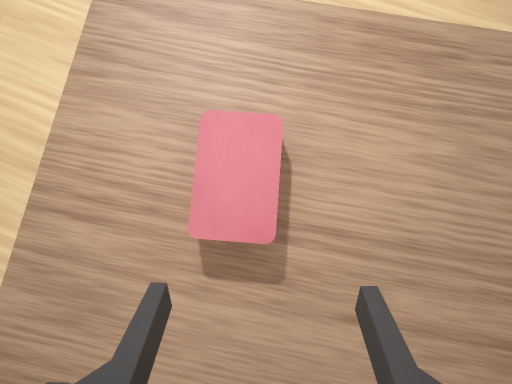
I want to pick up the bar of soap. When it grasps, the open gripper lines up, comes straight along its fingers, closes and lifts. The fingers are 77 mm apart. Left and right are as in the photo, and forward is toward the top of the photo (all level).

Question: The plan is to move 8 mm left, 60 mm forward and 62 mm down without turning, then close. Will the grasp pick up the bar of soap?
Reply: Yes.
